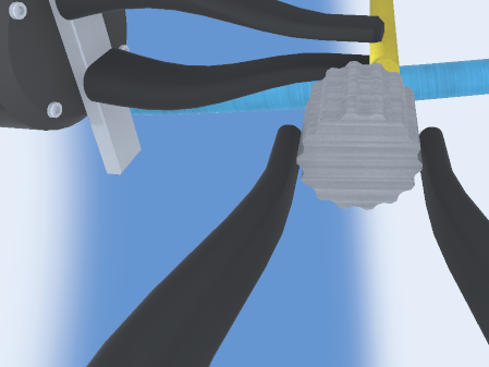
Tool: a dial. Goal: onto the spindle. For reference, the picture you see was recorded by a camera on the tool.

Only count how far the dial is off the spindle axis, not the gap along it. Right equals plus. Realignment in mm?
6 mm
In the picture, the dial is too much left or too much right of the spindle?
Too much left
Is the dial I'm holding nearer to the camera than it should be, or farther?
It's nearer than it should be.
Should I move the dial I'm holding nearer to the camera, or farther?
I should move it farther.
